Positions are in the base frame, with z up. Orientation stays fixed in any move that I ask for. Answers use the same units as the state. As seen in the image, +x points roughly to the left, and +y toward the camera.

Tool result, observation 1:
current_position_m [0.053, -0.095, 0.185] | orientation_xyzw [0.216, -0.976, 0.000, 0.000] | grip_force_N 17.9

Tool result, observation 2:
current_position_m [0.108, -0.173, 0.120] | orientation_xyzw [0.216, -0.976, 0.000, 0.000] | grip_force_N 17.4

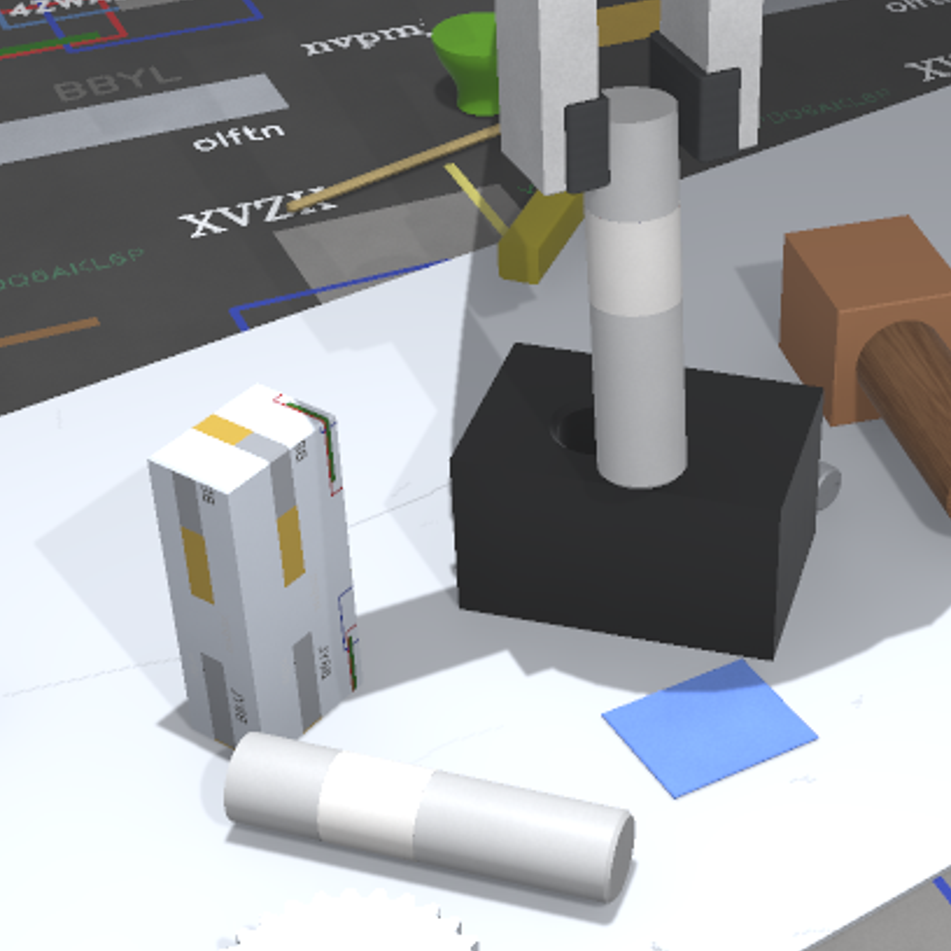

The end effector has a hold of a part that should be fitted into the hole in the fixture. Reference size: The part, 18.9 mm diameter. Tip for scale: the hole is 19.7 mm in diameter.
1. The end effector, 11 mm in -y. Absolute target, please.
[0.108, -0.184, 0.120]
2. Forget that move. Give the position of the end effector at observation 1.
[0.053, -0.095, 0.185]
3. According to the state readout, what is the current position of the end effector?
[0.108, -0.173, 0.120]
